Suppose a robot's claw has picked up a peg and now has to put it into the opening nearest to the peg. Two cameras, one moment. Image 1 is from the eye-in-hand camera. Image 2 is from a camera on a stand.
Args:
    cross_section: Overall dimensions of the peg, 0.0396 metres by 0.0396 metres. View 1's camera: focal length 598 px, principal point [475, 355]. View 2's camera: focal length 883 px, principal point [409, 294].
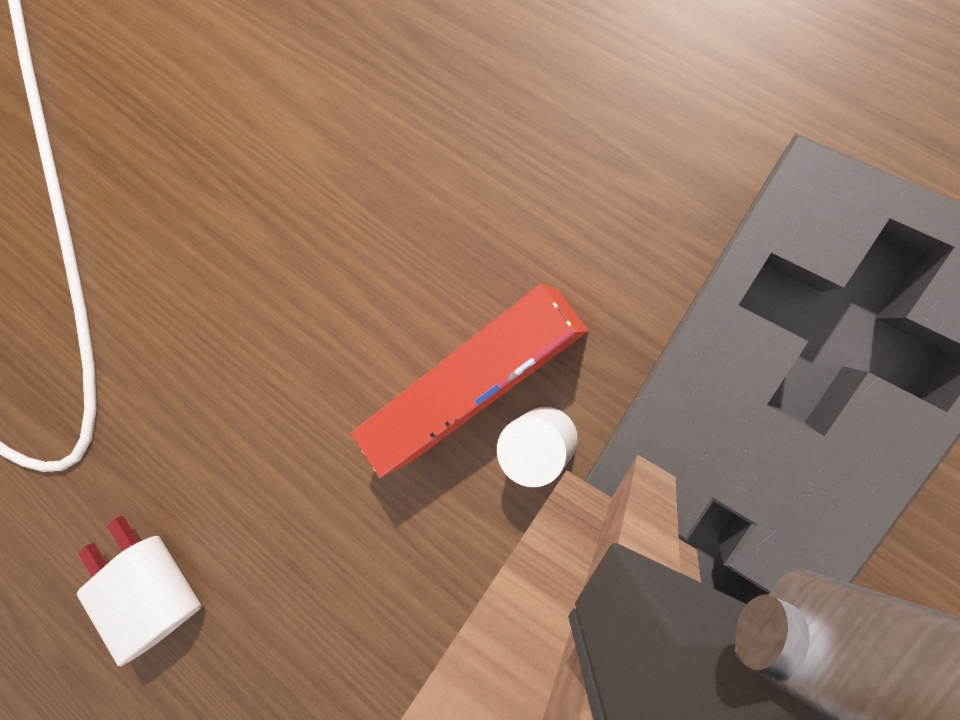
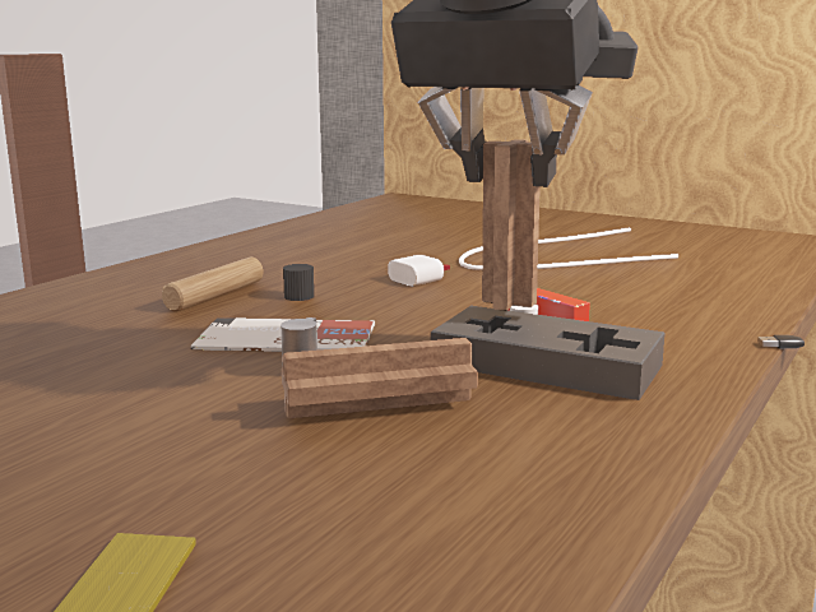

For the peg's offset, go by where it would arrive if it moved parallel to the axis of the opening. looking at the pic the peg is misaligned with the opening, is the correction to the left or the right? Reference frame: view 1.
to the right
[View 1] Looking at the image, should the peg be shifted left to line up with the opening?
No
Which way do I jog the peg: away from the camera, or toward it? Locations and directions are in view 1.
away
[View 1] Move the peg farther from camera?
Yes
